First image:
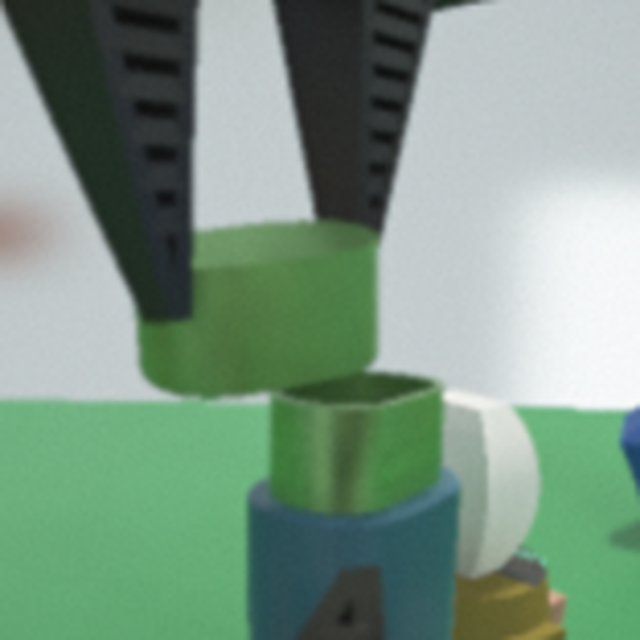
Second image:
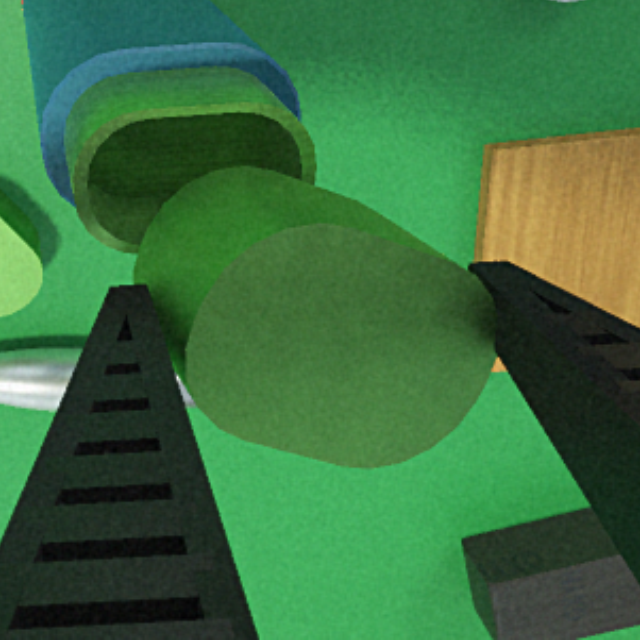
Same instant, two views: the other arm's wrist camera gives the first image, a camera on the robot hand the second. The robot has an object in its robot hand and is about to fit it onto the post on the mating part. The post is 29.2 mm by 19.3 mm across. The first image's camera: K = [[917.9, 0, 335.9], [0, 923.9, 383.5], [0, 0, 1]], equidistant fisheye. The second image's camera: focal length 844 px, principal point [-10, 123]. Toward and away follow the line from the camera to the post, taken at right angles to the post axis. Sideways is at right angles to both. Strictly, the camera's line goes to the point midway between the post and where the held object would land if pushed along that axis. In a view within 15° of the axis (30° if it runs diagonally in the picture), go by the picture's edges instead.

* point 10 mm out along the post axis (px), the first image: [362, 317]
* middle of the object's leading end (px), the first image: [260, 360]
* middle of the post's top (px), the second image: [194, 181]
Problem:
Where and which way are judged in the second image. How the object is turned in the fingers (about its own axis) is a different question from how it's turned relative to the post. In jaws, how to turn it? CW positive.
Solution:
-26°
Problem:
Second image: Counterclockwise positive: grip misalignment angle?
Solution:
-26°
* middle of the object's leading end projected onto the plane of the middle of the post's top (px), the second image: [260, 261]
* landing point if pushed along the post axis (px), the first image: [260, 384]
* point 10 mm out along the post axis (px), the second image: [214, 219]
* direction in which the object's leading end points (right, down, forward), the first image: [0.01, 0.93, 0.36]
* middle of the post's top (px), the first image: [360, 387]
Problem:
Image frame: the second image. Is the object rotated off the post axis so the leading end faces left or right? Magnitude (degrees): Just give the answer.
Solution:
10° left
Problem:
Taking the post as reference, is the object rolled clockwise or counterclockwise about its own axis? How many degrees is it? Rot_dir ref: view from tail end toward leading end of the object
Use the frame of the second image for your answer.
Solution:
26° clockwise
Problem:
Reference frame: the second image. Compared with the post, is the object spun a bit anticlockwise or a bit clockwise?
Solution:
clockwise
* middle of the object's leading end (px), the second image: [268, 276]
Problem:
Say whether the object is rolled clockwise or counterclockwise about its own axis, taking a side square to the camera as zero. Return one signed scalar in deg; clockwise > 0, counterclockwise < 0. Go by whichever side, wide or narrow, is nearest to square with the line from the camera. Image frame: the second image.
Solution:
-23
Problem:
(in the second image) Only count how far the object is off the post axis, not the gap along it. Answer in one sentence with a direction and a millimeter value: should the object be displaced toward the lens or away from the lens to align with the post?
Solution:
It should be displaced 14.2 mm toward the lens.
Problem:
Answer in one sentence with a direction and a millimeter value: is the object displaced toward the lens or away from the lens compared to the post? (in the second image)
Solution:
It is displaced 14.2 mm away from the lens.
